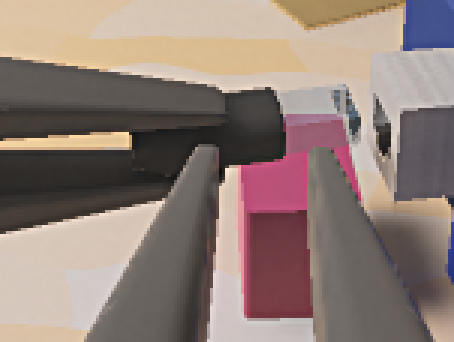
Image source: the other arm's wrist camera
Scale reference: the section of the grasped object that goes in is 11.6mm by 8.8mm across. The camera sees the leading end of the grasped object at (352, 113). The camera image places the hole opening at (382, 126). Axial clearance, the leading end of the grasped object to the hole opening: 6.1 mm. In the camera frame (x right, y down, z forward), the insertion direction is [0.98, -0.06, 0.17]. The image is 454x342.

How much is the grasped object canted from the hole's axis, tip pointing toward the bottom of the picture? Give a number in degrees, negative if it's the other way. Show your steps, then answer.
Tip at (352, 113)
30 mm back along its center line: (201, 132)
If it were straight, that would be at (201, 126)
The difference has a component of 5.8 px toward the bottom of the picture
At about 5.22 px/mm, that's 5.8 / 5.22 = 1.1 mm
Its back end leans asin(1.1 / 30) = 2° that way, so its tip points toward the top of the picture
So: -2

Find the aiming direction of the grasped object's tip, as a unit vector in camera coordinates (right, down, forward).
[0.98, -0.10, 0.18]

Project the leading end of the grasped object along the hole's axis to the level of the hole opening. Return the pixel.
(382, 111)
